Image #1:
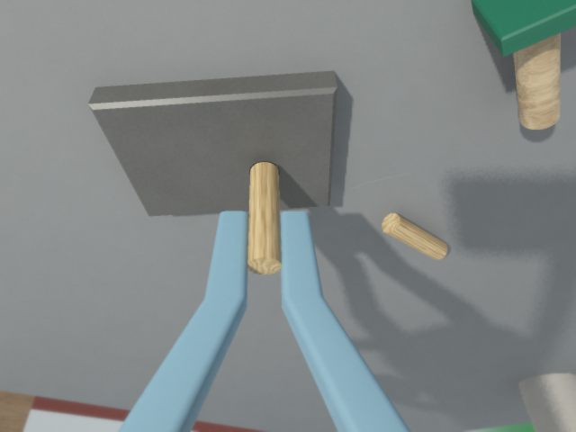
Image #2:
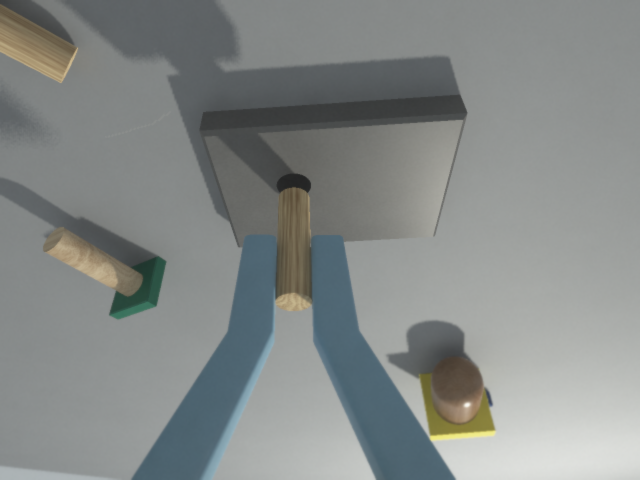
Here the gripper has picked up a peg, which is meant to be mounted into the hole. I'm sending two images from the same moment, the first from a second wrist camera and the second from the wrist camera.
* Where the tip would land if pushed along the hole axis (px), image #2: (293,192)
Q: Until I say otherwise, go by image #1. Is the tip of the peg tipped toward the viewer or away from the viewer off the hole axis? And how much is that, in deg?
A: 0°
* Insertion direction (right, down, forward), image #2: [-0.02, -0.79, 0.62]
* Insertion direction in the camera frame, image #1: [-0.02, -0.78, 0.62]
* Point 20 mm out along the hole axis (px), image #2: (293,236)
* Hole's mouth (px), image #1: (264,172)
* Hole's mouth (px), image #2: (293,185)
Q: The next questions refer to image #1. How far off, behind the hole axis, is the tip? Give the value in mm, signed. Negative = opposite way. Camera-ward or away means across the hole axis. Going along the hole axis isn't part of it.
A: -3
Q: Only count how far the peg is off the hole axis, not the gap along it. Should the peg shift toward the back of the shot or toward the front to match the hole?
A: Toward the back
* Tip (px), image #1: (264,172)
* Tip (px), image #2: (293,198)
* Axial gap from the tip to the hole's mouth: 3 mm
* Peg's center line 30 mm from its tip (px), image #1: (264,246)
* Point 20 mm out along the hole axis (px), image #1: (264,217)
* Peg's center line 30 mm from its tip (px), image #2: (293,280)
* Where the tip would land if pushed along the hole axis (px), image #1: (264,166)
